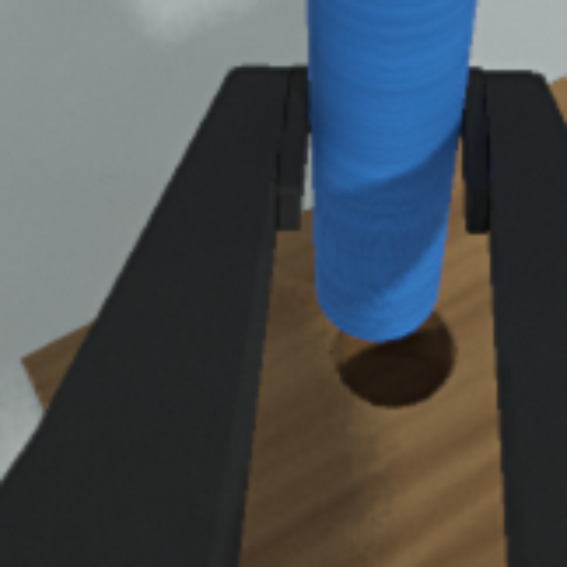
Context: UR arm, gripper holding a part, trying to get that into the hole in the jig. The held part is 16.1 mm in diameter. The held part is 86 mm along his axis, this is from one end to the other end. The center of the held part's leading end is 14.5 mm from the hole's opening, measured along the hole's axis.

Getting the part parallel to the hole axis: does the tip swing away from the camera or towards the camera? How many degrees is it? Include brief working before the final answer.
Tip at (377, 289)
50 mm back along its center line: (387, 85)
If it were straight, that would be at (375, 58)
The difference has a component of 25.4 px towards the camera
At about 7.7 px/mm, that's 25.4 / 7.7 = 3.3 mm
Its rear end leans asin(3.3 / 50) = 4° that way, so its tip points away from the camera
Answer: Towards, 4°
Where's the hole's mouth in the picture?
(393, 349)
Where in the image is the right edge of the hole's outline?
(454, 349)
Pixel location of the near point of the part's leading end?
(376, 332)
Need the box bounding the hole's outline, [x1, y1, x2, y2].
[333, 296, 454, 405]
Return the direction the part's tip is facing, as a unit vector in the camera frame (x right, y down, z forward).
[-0.05, 0.53, 0.84]
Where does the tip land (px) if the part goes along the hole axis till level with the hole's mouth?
(377, 339)
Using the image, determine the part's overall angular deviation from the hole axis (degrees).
4°
